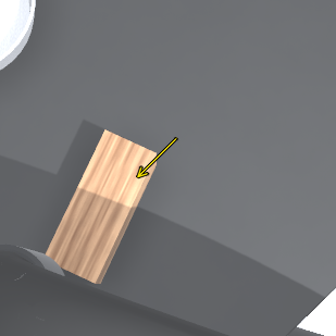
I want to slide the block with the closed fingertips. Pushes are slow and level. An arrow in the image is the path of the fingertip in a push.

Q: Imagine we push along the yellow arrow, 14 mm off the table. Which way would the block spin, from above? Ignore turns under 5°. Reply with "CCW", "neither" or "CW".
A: neither
